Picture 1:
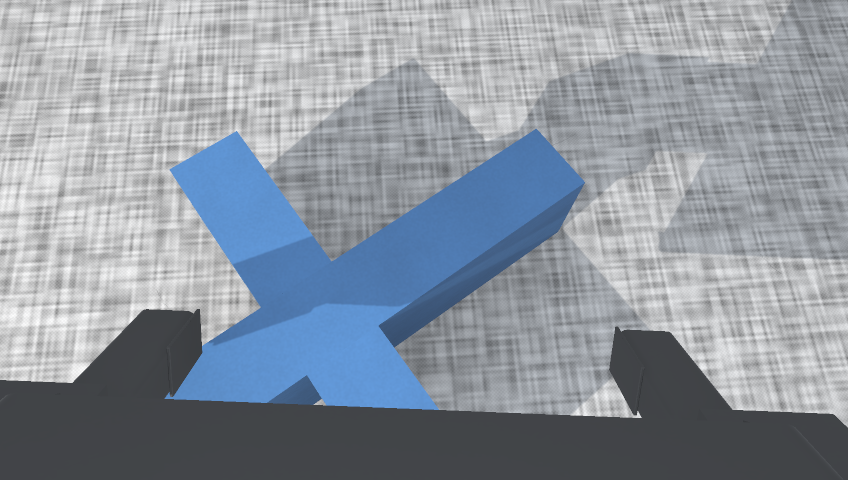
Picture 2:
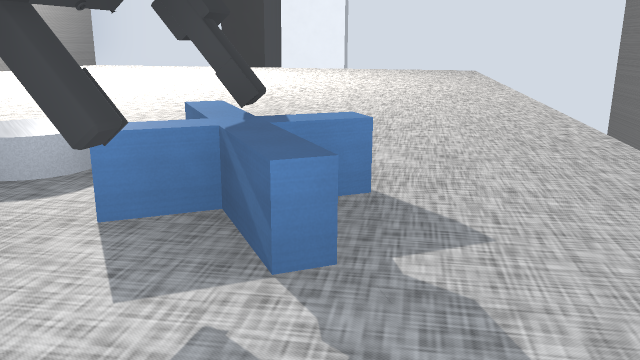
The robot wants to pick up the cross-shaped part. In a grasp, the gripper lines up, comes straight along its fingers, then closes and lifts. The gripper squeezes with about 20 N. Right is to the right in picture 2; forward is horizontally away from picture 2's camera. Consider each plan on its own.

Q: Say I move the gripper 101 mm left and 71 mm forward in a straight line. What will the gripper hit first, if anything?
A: Nothing

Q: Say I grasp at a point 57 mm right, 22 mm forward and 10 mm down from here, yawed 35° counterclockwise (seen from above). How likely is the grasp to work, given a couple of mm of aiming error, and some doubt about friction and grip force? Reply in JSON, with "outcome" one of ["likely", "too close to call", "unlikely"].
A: {"outcome": "likely"}

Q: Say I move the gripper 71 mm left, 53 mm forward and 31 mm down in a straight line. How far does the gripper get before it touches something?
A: About 6 mm

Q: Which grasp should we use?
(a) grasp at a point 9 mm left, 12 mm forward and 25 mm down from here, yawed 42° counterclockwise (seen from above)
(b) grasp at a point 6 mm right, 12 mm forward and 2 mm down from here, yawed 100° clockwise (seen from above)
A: (a)

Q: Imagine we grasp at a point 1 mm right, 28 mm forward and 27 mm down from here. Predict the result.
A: A finger hits the cross-shaped part on the way in.

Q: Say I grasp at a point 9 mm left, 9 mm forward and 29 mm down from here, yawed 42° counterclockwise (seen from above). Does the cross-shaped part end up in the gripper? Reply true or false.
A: true

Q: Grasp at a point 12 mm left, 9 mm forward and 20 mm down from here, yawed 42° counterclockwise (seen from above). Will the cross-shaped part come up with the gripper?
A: Yes.

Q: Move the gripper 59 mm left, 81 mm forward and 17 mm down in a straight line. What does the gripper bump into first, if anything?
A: The cross-shaped part

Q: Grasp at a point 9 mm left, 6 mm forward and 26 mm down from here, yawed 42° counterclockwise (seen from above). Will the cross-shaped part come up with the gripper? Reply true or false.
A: true

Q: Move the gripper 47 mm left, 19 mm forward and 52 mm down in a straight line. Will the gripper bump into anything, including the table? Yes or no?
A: Yes

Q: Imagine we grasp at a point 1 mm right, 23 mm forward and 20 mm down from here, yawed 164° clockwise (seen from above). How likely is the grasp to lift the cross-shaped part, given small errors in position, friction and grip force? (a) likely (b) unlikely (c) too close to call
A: b

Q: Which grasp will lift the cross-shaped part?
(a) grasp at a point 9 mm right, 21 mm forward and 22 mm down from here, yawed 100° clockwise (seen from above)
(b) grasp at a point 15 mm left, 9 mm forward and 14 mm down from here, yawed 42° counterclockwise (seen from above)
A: (b)
